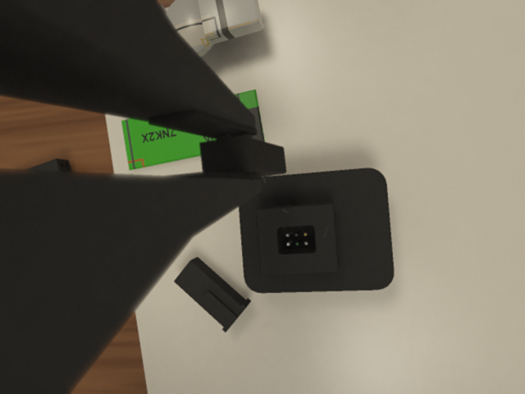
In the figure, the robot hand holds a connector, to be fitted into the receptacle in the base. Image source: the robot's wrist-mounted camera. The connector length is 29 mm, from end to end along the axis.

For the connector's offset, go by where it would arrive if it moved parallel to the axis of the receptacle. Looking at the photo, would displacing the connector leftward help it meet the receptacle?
No
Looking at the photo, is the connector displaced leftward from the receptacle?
Yes
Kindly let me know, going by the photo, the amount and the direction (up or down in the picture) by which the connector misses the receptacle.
Up, 25 mm
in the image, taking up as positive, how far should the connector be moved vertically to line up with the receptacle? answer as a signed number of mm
-25 mm
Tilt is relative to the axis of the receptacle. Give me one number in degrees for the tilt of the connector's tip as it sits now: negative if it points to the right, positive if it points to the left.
-10.1°
